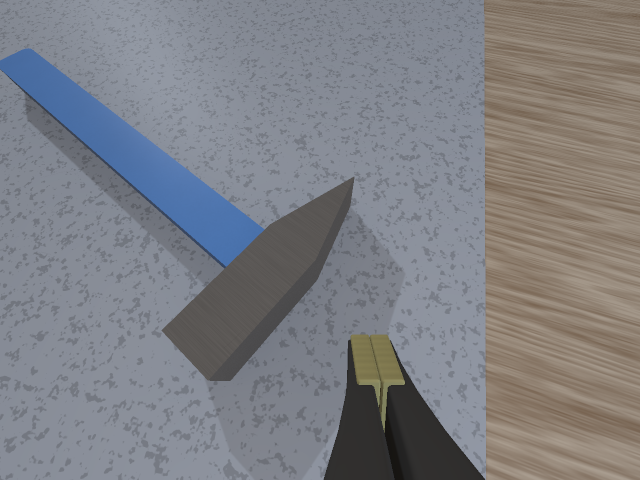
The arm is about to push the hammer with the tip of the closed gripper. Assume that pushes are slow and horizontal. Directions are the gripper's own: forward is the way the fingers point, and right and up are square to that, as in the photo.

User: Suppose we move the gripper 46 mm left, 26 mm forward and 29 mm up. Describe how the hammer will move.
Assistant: It slides along with almost no turn.
